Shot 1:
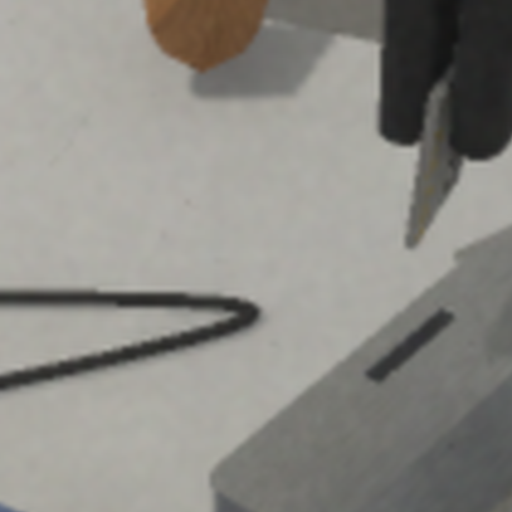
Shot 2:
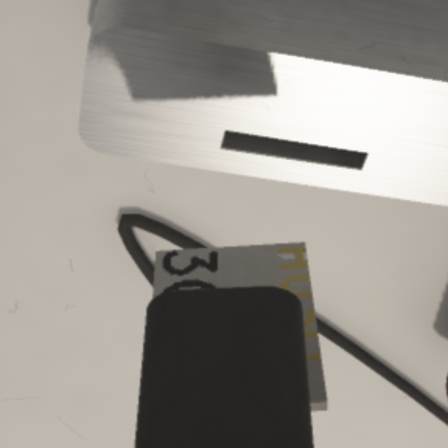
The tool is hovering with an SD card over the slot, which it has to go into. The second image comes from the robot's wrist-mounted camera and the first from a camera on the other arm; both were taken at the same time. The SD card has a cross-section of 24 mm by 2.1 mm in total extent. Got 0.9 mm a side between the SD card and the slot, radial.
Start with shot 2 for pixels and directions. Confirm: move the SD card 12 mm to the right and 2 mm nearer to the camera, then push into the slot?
Not yet. Swing the SD card's back end 5 degrees further from the camera, pivoting on its leading end. Roll it 15 degrees clockwise, as seen from its back end. Then make that move, and guide it straight in.
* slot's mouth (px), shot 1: (412, 343)
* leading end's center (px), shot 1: (432, 212)
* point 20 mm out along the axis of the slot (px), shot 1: (418, 258)
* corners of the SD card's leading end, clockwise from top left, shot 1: (448, 176), (459, 179), (414, 251), (403, 247)
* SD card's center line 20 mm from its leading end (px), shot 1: (448, 121)
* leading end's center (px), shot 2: (230, 250)
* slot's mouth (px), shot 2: (294, 150)
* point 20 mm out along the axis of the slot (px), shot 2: (302, 231)
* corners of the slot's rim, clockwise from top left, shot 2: (225, 131), (367, 153), (361, 169), (221, 148)
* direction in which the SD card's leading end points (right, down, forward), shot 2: [-0.02, -0.60, 0.80]
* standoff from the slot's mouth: 22 mm
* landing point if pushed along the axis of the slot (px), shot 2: (230, 161)
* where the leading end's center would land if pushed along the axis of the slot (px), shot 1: (424, 306)
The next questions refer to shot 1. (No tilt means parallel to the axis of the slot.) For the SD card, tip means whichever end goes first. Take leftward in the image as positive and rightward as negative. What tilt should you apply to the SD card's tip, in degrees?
-5°
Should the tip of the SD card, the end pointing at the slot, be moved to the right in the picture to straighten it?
Yes
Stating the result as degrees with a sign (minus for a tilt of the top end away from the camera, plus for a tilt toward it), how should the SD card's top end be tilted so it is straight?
-3°
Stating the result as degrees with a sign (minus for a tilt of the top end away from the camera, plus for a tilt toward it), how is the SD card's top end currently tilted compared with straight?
+3°
